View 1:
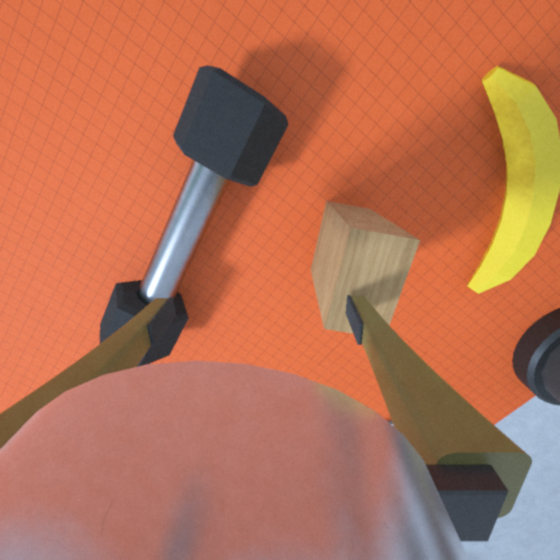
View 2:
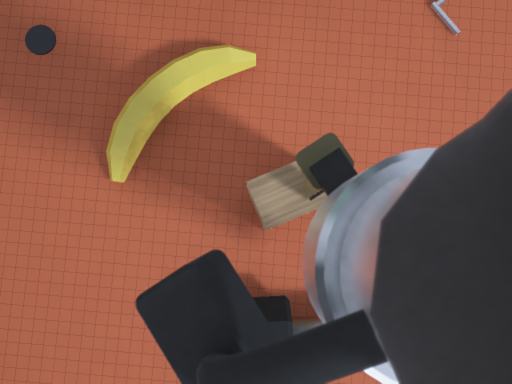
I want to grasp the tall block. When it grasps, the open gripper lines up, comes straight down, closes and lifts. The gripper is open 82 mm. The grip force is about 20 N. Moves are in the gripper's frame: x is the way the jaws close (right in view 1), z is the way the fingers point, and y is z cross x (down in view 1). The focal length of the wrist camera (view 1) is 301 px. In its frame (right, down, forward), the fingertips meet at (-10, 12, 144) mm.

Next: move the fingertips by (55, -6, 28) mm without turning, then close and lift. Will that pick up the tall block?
Yes

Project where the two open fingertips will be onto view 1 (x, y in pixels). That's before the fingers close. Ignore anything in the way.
(288, 271) and (437, 269)

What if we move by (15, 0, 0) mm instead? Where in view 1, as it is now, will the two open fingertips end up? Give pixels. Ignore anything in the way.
(206, 305) and (378, 304)

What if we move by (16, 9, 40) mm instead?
(225, 288) and (359, 287)

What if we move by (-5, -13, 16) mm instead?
(171, 269) and (331, 267)

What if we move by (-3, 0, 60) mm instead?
(200, 264) and (324, 262)

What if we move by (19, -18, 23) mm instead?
(220, 254) and (376, 252)

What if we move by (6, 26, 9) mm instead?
(199, 341) and (351, 340)

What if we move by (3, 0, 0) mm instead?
(181, 306) and (352, 304)

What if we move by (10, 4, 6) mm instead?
(199, 307) and (362, 305)
